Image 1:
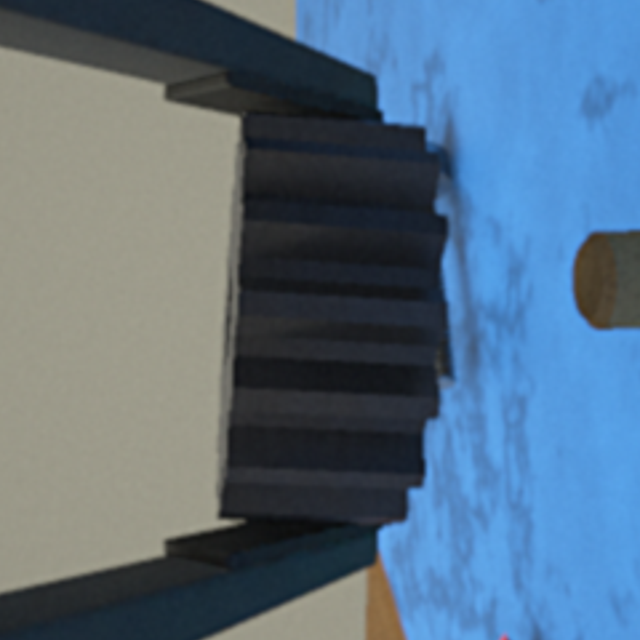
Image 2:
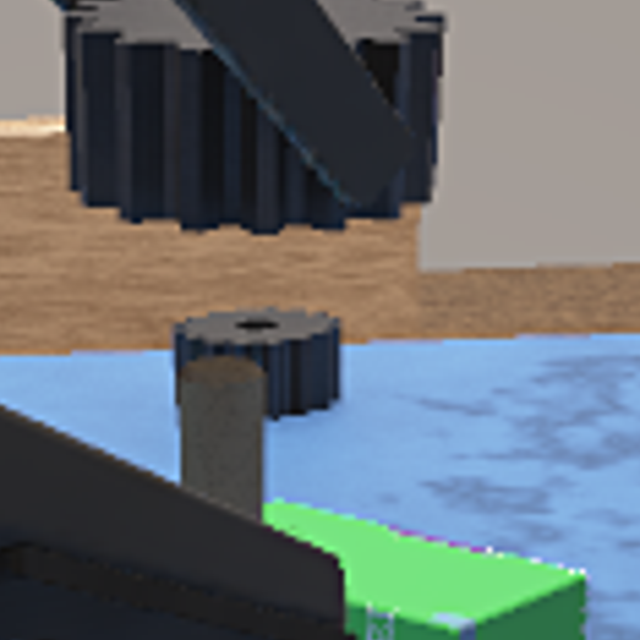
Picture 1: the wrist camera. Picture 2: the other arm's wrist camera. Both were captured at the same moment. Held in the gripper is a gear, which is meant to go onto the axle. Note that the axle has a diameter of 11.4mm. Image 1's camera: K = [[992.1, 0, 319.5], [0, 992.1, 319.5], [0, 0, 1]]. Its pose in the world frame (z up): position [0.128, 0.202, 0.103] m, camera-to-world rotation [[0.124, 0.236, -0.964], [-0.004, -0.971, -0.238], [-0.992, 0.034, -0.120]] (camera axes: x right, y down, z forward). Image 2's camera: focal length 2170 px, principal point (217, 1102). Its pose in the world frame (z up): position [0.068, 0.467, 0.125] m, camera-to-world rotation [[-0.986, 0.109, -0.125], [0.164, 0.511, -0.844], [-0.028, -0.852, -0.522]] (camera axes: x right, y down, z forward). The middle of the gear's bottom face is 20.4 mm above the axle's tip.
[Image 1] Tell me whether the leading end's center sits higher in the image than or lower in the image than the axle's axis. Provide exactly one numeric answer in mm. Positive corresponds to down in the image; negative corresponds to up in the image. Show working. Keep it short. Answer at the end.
Leading end at (399, 325), axle at (586, 281)
Gap along the axis ≈ 20.4 mm
Pushed straight on, it lands at (565, 319)
Its miss has a component of 37.6 px down in the image
Scale that way ≈ 8.53 px/mm
Offset = 37.6 / 8.53 = 4.4 mm
=> 4.4
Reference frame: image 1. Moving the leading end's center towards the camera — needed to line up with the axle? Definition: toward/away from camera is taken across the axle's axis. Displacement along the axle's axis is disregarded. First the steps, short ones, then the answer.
Image 1: leading end at (399, 325), axle at (586, 281)
Image 2: leading end at (251, 186), axle at (220, 364)
Let g be the gap along the axis, d the offset away from image 1's camera, and s the offset downward in image 1
s ≈ 4.4 mm
In image 1 it looks 21.5 mm out along the axis: 0.93 g + 0.37 d - 0.01 s = 21.5
In image 2 it looks 4.6 mm across the axis (right is positive): 0.92 d - 0.38 s = 4.6
Solving: g = 20.5 mm, d = 6.8 mm
=> Yes
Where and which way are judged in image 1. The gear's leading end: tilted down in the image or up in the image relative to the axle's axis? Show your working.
Leading end at (399, 325)
20 mm back along its center line: (229, 315)
If it were straight, that would be at (229, 331)
The difference has a component of 15.9 px up in the image
At about 8.64 px/mm, that's 15.9 / 8.64 = 1.8 mm
Its rear end leans asin(1.8 / 20) = 5° that way, so its leading end points down in the image
=> Down
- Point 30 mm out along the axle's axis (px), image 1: (324, 288)
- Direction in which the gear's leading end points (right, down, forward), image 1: [0.99, 0.06, 0.12]
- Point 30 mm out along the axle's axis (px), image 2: (213, 113)
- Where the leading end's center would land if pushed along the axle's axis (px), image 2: (255, 351)
